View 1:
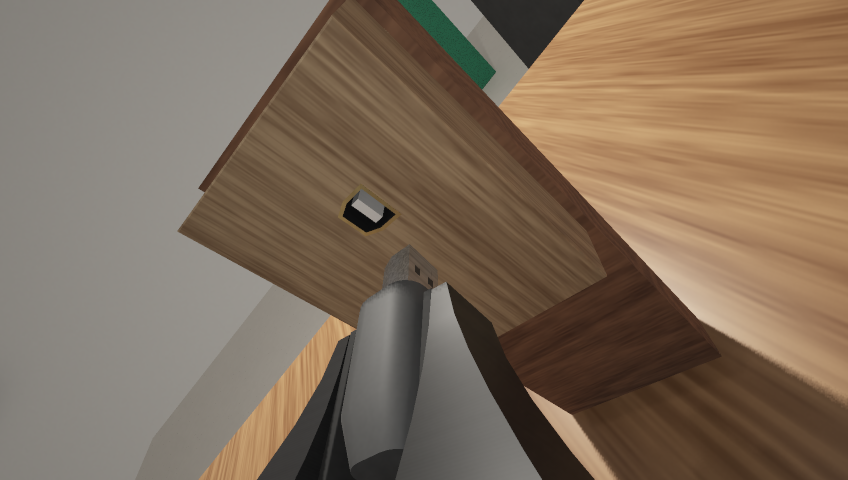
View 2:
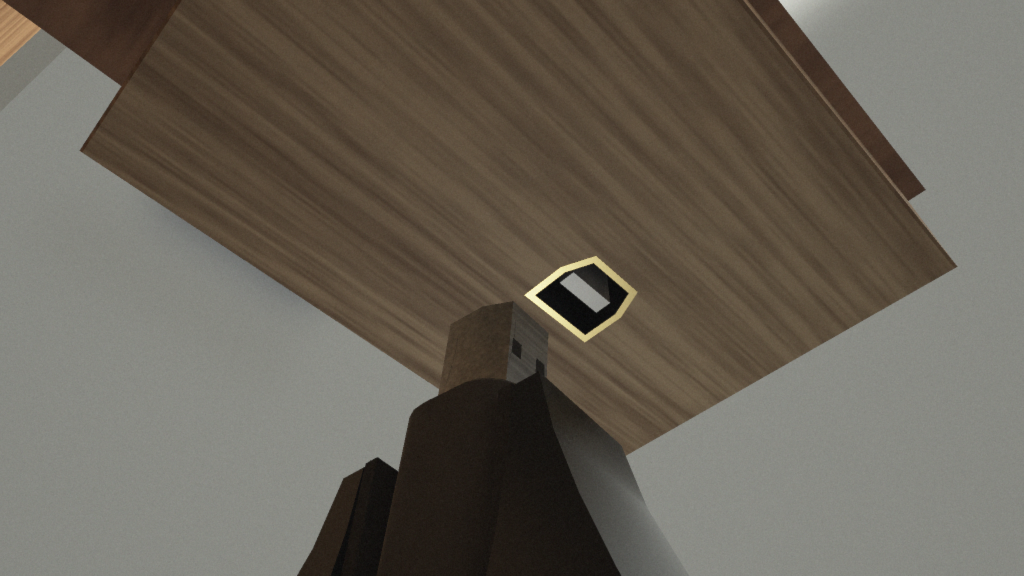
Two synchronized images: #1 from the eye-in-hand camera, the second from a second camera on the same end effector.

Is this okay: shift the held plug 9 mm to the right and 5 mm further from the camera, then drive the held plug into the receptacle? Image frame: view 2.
No. Swing the held plug's rear end 5 deg nearer to the camera, pivoting on its leading end. Roll it 7 deg anticlockwise, as seen from its rear end. Then make that move, and slide it straight in.
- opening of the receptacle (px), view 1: (366, 213)
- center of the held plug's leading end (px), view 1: (409, 266)
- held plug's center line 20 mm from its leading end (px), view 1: (405, 352)
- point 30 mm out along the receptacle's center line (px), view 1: (338, 336)
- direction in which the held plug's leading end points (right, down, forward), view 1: [-0.02, -0.57, 0.82]
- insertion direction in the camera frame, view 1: [0.01, -0.64, 0.77]
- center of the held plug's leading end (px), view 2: (503, 330)
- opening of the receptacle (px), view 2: (585, 297)
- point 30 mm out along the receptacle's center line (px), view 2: (601, 520)
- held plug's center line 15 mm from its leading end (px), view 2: (490, 455)
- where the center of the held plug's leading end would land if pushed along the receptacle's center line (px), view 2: (507, 266)
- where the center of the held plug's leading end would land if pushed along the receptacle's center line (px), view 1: (411, 230)

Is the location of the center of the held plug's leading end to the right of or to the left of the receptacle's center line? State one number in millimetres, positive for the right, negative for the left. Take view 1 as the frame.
10

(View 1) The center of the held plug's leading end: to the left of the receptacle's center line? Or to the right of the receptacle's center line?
right

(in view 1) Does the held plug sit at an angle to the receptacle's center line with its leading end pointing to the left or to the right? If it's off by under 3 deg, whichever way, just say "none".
none
